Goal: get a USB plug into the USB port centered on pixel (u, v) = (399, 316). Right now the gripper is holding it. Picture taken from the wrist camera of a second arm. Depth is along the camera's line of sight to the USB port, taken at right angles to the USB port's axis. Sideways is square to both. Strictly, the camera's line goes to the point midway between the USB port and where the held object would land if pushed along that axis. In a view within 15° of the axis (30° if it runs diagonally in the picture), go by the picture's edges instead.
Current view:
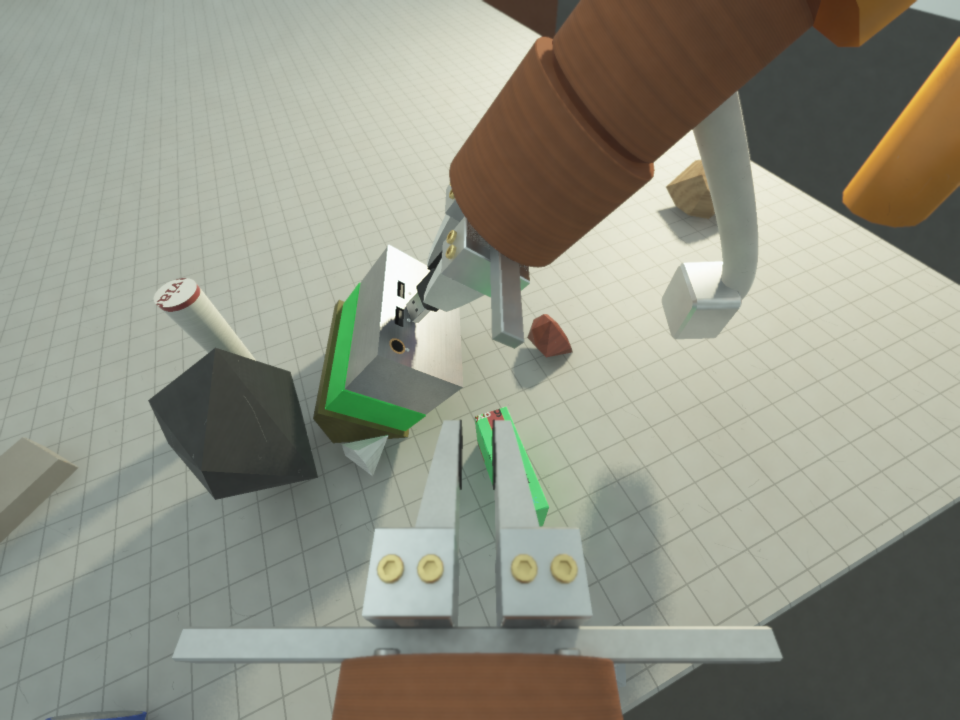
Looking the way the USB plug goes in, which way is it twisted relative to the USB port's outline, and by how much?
Counterclockwise, 19°

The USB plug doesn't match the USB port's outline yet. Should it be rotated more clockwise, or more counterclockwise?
It should be rotated more clockwise.

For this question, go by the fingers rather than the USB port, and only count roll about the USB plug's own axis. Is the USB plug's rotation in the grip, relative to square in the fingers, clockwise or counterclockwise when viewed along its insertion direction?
Counterclockwise

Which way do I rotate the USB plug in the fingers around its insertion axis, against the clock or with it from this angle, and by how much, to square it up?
With the clock, 18°

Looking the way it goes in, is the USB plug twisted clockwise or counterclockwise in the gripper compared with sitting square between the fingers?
It's twisted counterclockwise in the gripper.

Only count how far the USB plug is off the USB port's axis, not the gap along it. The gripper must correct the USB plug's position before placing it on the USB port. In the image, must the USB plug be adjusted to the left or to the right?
To the left

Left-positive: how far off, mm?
-4 mm

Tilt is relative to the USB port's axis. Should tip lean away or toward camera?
away

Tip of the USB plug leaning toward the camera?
Yes

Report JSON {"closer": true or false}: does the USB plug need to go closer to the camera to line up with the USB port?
{"closer": true}

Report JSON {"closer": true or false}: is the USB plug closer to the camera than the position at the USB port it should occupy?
{"closer": false}
